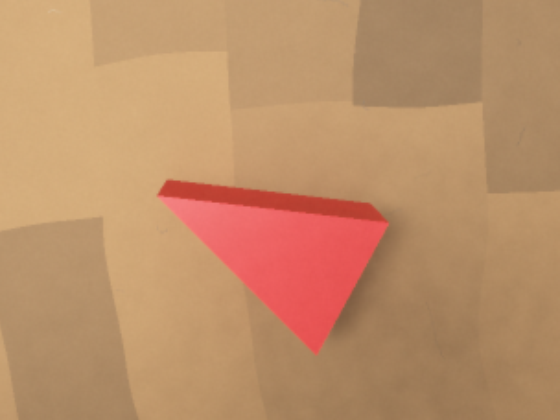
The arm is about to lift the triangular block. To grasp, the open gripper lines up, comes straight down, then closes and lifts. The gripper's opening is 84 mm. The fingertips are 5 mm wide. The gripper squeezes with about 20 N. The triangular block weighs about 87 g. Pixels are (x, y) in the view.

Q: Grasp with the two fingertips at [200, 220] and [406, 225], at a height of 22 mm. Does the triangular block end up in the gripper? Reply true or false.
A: false
